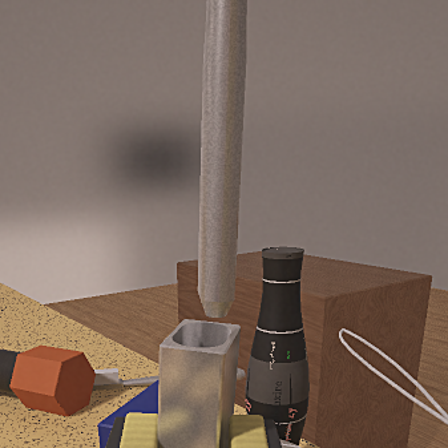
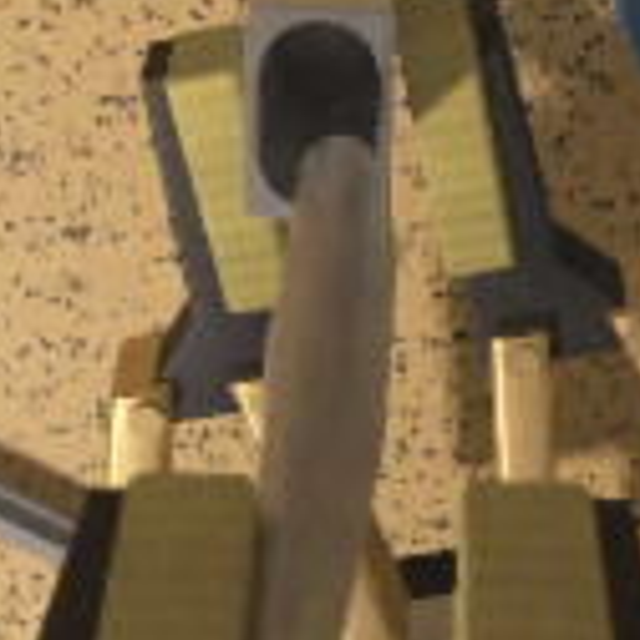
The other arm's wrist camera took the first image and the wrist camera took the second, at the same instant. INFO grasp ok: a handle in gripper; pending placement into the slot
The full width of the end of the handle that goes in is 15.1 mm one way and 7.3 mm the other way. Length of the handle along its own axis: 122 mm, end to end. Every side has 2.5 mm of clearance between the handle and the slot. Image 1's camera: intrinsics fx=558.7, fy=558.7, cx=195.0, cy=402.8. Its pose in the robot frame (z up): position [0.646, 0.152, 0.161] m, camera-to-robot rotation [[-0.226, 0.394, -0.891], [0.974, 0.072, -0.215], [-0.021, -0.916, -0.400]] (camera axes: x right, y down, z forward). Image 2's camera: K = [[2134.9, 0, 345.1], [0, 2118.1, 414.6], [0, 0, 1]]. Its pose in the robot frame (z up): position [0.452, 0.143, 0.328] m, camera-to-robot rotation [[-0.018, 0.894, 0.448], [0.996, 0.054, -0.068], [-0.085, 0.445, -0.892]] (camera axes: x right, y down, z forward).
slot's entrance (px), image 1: (202, 334)
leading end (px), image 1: (214, 312)
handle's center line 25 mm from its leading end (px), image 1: (219, 191)
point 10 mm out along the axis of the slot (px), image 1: (204, 292)
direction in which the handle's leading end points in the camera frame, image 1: [-0.02, 0.92, 0.38]
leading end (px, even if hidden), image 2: (352, 194)
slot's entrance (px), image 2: (318, 117)
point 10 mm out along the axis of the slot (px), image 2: (315, 150)
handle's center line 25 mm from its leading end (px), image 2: (340, 286)
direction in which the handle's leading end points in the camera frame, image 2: [0.05, -0.42, 0.91]
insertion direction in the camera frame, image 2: [0.02, -0.44, 0.90]
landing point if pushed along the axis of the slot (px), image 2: (353, 170)
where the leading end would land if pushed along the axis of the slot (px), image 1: (213, 342)

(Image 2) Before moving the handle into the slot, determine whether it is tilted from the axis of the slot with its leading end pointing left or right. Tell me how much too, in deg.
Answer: 2 degrees right

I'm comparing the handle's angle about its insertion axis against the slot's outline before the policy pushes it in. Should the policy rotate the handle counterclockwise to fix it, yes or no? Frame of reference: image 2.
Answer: No.

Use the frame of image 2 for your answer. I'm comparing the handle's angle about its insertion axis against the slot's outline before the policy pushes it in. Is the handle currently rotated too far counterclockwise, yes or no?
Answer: Yes.

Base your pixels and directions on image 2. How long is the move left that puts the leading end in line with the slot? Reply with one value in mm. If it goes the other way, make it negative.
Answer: 3.9

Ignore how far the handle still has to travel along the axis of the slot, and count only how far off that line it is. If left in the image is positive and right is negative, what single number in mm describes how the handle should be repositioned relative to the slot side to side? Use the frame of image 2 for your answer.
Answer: +3.9 mm

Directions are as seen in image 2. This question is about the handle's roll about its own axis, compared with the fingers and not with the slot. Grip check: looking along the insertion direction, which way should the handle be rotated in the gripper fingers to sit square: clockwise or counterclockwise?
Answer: Clockwise

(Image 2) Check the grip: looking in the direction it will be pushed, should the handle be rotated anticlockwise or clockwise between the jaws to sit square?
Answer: It should be rotated clockwise between the jaws.

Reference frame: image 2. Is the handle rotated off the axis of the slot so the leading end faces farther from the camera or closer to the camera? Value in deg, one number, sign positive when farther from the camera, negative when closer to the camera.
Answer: 1

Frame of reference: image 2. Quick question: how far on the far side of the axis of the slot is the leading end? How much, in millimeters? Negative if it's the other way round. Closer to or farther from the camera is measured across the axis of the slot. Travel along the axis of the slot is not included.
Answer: 5.4

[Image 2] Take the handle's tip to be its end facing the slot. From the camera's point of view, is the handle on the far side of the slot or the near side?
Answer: The far side
